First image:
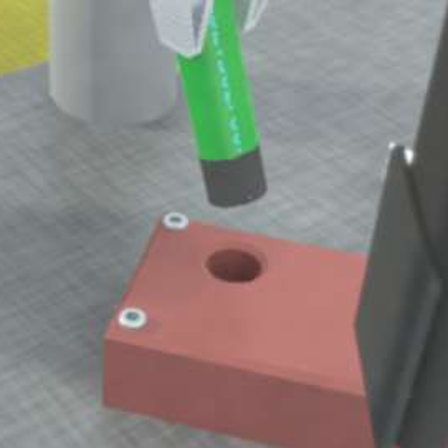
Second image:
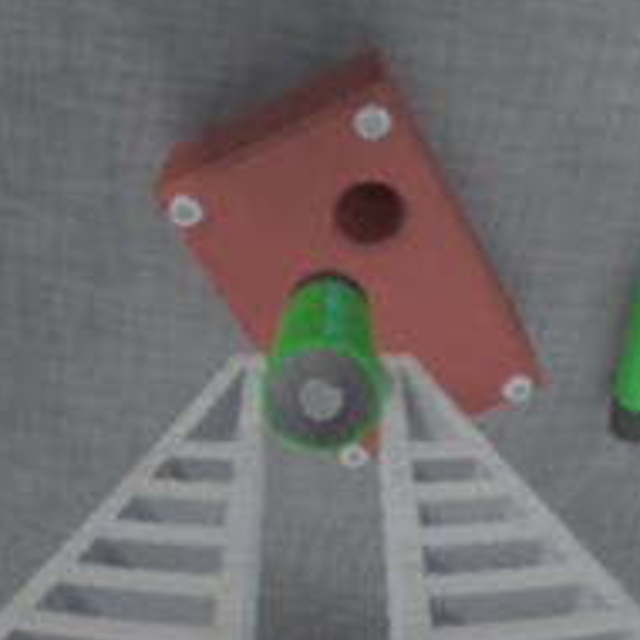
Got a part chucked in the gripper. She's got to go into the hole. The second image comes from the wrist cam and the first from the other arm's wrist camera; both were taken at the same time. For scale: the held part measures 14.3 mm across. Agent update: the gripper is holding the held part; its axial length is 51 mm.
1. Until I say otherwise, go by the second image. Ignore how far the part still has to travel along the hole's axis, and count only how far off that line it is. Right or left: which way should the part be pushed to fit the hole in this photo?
It should be pushed to the right.
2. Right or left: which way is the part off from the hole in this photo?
It's off to the left.
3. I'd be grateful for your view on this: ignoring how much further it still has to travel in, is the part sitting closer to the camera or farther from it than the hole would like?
farther
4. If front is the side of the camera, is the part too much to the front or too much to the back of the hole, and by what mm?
Too much to the back, 4 mm.
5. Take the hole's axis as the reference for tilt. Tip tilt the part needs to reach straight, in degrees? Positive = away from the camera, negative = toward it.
-21°
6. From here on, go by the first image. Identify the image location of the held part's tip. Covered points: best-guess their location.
(238, 196)
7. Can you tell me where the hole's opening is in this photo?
(234, 261)
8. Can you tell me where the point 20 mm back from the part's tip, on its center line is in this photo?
(221, 115)
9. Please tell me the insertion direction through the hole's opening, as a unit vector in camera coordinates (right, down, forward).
[-0.05, 0.74, 0.68]
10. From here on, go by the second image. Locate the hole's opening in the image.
(369, 217)
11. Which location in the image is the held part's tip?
(328, 308)
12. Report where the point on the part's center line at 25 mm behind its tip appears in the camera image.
(325, 344)
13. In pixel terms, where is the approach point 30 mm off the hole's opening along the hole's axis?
(377, 297)
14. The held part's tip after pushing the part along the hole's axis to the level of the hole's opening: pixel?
(327, 236)
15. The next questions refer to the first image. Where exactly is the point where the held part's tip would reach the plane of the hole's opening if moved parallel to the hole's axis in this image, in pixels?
(227, 283)
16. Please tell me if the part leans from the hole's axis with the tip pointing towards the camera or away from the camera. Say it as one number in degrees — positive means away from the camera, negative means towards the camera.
-12
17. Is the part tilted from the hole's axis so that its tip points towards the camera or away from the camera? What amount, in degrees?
12° towards
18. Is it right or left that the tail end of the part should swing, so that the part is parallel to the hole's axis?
right
